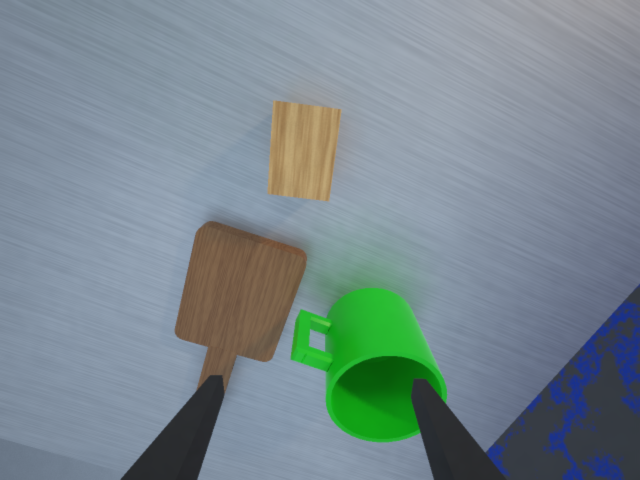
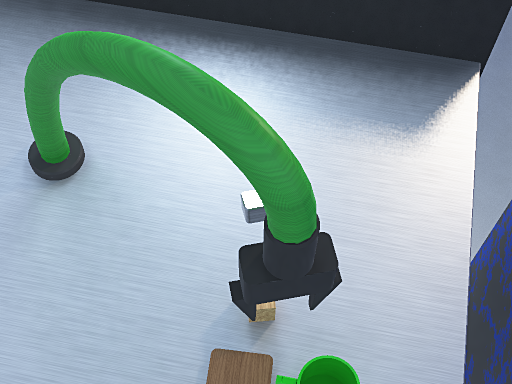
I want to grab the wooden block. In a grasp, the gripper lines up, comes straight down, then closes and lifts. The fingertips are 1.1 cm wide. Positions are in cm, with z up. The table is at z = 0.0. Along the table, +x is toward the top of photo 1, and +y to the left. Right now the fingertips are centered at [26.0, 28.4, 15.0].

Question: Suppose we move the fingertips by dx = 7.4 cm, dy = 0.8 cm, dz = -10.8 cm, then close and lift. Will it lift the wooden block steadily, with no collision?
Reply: Yes.
